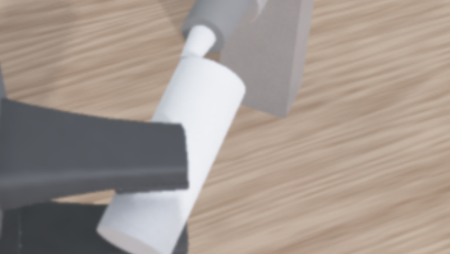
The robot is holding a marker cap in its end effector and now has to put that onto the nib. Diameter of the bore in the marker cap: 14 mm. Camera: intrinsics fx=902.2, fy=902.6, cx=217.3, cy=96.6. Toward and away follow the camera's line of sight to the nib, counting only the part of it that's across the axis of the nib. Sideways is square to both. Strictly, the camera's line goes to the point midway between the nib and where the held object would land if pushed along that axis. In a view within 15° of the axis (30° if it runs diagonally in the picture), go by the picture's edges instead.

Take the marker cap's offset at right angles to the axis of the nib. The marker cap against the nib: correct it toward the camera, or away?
away
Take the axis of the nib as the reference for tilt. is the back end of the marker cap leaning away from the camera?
yes
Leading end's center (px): [212, 76]
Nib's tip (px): [186, 62]
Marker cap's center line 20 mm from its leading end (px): [178, 148]
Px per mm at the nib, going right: 4.1
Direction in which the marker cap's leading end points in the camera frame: [0.39, -0.84, 0.38]
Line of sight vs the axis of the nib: 50°
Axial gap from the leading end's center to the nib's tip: 0.003 m
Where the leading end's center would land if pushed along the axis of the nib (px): [216, 69]
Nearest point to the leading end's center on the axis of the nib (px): [182, 69]
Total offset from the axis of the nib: 0.008 m
